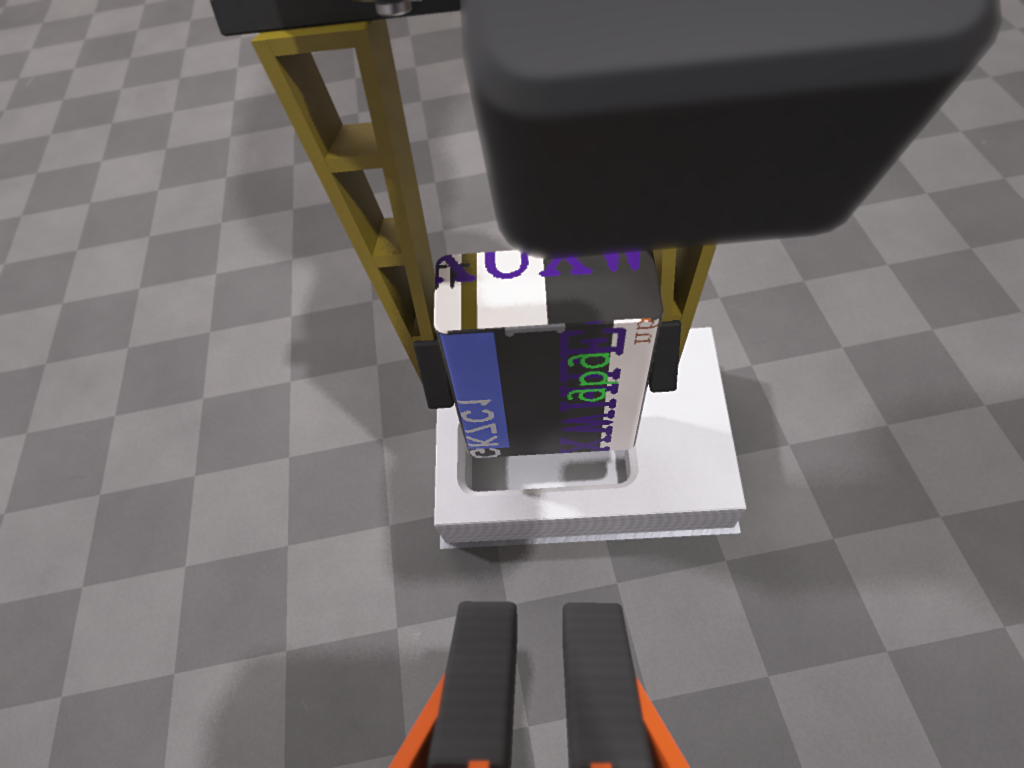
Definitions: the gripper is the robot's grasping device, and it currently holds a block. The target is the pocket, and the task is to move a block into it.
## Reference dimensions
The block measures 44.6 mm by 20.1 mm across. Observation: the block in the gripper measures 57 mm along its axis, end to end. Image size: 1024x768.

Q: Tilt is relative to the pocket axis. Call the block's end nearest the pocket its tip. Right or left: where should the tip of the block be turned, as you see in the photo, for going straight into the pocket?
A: right
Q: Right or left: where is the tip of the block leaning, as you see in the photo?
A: left
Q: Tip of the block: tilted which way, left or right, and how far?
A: 2° to the left
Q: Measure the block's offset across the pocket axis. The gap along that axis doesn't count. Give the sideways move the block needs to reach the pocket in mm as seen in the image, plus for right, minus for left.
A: -1.9 mm
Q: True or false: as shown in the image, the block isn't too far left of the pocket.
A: True
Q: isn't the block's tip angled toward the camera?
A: yes
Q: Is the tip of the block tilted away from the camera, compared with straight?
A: No
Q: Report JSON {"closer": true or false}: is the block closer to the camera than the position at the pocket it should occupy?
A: {"closer": false}
